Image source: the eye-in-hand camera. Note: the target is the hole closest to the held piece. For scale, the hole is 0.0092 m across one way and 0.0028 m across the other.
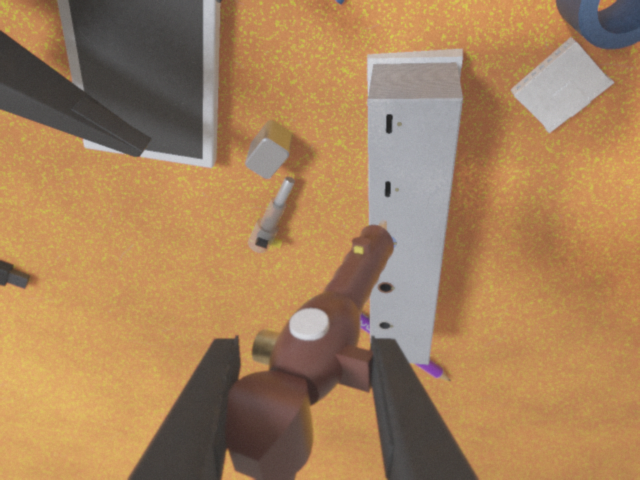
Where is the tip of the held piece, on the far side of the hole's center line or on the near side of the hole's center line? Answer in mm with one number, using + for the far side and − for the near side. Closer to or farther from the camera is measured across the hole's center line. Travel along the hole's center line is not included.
+5.6
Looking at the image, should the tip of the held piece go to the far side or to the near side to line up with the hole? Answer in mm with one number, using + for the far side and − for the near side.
-5.6
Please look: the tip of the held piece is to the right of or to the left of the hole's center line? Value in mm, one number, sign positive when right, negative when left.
+0.9
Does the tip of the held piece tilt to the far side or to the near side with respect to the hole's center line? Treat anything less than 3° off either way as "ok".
far side
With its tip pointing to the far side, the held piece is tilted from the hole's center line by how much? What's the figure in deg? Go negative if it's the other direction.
+6
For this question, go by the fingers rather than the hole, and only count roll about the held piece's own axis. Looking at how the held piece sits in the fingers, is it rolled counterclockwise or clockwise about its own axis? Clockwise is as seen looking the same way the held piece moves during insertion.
counterclockwise
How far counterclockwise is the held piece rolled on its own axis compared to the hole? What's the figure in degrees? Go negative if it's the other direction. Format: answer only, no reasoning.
+3
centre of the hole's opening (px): (389, 123)
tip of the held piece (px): (384, 230)
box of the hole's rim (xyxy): [385, 113, 392, 133]
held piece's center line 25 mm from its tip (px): (357, 275)
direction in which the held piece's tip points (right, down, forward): [0.40, -0.54, 0.74]
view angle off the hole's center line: 28°
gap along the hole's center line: 61.8 mm
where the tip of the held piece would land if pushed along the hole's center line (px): (390, 136)
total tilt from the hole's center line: 17°
